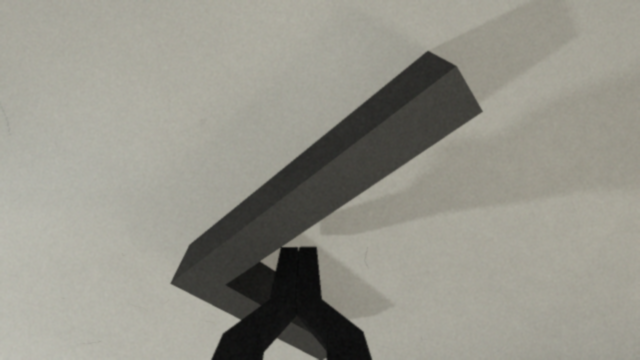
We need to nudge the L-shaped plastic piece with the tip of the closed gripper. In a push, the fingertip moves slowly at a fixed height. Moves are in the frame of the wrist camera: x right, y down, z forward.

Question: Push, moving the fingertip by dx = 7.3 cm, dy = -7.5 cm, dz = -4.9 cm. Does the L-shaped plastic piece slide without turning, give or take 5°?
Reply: Yes
